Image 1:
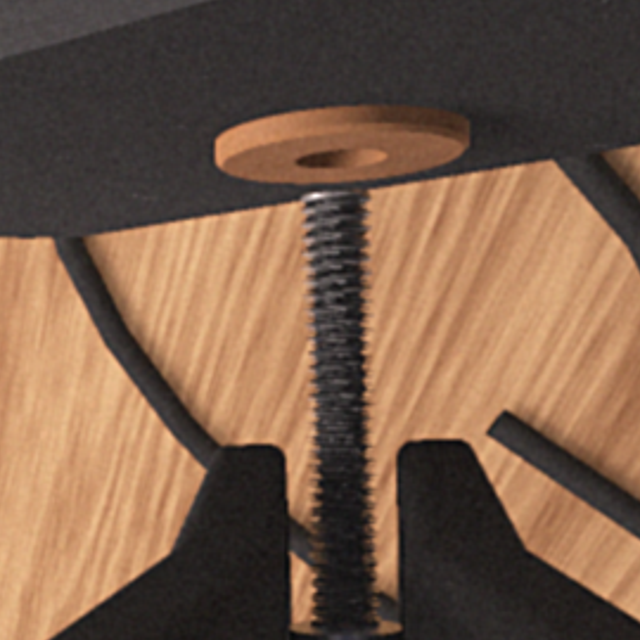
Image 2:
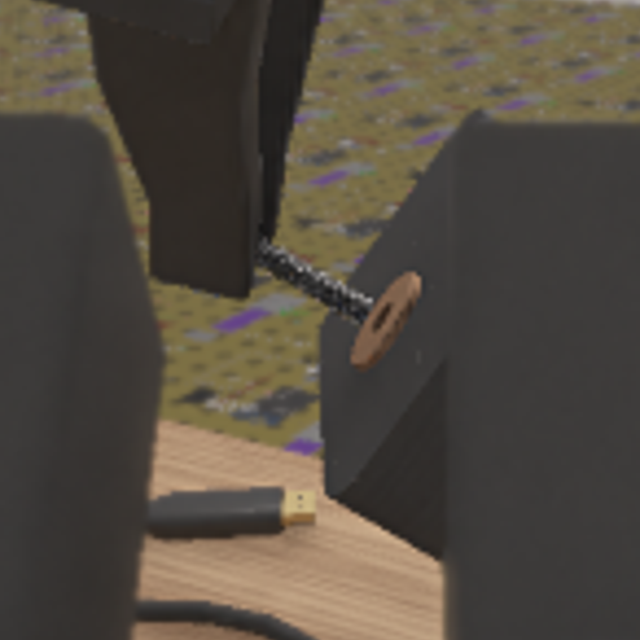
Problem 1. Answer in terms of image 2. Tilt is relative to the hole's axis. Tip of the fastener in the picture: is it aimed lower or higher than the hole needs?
higher
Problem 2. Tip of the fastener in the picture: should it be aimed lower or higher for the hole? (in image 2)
lower
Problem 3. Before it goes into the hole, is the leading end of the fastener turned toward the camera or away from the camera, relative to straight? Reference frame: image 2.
toward
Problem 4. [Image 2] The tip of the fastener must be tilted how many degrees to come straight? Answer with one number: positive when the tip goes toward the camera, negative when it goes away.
-3°
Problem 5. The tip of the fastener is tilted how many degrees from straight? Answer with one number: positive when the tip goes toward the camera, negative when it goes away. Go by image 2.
+3°
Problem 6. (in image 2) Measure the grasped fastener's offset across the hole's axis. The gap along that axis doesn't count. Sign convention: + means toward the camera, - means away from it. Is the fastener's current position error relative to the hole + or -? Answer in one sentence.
The error is -.
